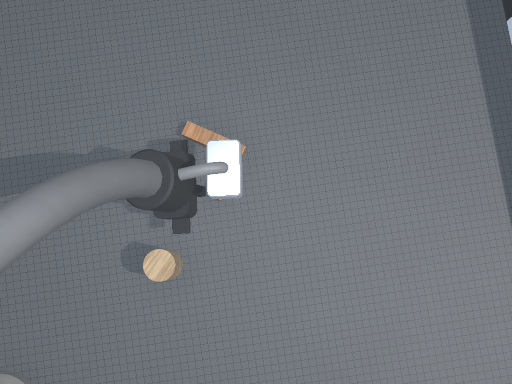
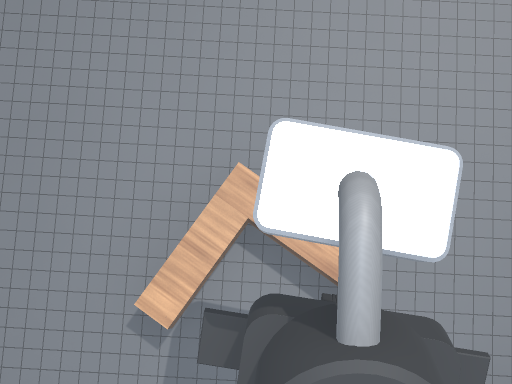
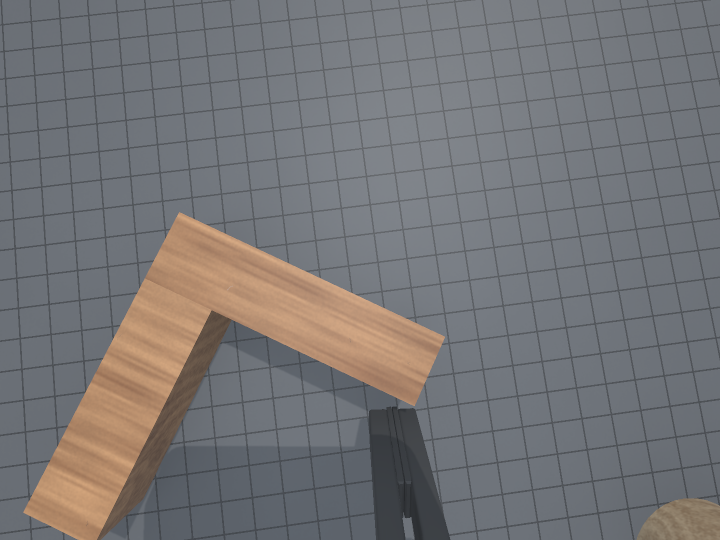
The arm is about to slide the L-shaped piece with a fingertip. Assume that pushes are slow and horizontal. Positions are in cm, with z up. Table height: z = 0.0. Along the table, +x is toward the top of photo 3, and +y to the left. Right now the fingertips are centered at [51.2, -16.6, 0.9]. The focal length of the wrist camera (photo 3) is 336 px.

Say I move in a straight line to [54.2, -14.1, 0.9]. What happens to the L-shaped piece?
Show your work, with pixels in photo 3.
The push goes from [391, 421] to [309, 321].
In photo 3, it goes mostly up.
The center of mass is at [231, 346].
The push's line passes right of the center of mass.
Pushing up, right of the center of mass, turns it counterclockwise.
Answer: It slides, and turns counterclockwise by about 15° (seen from above).
